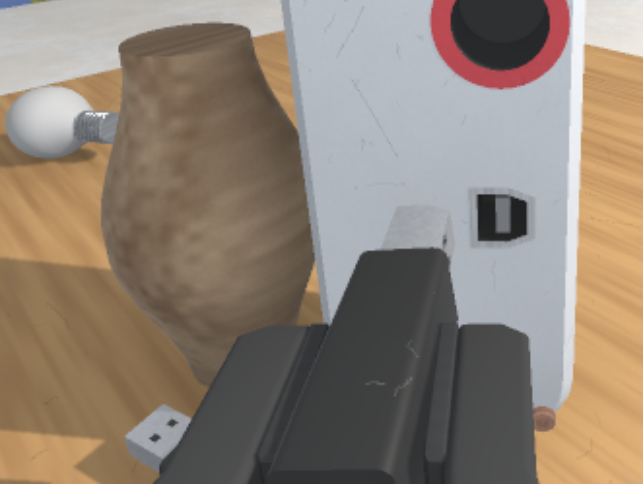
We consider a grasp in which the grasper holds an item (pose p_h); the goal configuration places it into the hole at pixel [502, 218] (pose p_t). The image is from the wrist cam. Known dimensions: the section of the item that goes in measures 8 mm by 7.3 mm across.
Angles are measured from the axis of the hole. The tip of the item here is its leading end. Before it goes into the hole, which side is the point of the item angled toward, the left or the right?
It's angled toward the right.

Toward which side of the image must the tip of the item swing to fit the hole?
Left

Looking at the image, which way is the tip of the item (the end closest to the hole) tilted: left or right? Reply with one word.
right

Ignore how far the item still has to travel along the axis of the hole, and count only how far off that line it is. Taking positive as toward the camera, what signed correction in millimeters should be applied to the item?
-3.4 mm

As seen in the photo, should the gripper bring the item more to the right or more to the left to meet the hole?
It should bring it more to the right.

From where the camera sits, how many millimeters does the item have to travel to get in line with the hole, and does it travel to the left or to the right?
11.0 mm, to the right

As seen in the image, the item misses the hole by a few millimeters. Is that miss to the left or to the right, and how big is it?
To the left, 11.0 mm

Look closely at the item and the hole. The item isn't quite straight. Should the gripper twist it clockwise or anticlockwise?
clockwise

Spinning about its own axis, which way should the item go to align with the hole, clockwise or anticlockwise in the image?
It should go clockwise.

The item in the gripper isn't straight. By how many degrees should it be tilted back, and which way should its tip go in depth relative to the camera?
2.9°, tip away from the camera
